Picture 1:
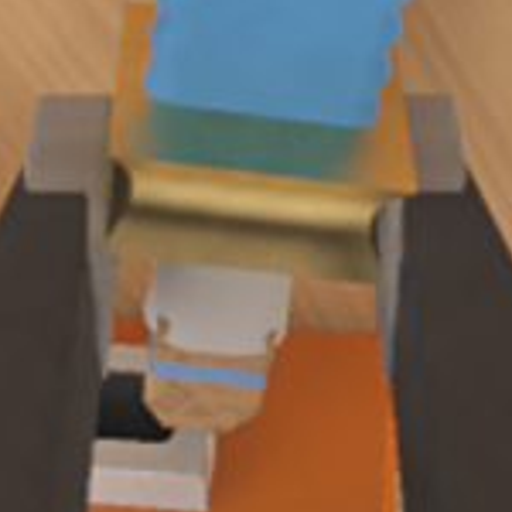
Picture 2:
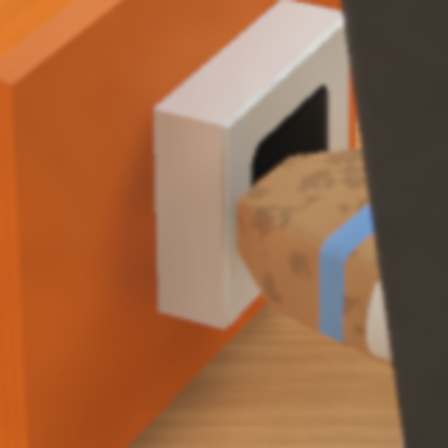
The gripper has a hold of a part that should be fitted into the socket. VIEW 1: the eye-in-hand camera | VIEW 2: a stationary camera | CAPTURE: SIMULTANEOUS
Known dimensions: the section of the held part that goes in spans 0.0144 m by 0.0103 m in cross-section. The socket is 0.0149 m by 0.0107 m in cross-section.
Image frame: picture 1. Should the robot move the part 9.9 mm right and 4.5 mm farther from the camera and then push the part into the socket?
Not yet. That move goes the wrong way. Tilt the part's back end 10° left and 3° closer to the camera, pivoting on its tip. Roll it 6° clockwise, as seen from its back end. Shift the part 9.9 mm left and 4.5 mm farther from the camera. Then slide it straight in.
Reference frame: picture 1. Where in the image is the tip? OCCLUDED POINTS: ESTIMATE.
[195, 411]
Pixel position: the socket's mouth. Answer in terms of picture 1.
[119, 404]
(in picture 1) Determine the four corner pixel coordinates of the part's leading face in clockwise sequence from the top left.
[163, 390], [228, 397], [228, 432], [161, 426]
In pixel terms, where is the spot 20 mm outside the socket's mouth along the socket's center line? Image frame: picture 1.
[107, 304]
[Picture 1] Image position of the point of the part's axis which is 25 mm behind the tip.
[224, 271]
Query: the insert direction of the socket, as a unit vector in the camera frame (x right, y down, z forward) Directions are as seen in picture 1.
[0.01, 0.72, 0.70]
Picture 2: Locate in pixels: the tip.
[265, 203]
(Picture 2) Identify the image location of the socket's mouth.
[290, 168]
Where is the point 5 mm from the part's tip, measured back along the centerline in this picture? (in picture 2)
[309, 224]
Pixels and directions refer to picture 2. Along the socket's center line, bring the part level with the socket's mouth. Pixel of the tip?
[237, 197]
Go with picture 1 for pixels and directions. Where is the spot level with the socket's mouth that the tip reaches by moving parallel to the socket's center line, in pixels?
[196, 424]
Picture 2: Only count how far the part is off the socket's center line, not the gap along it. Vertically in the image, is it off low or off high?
Low
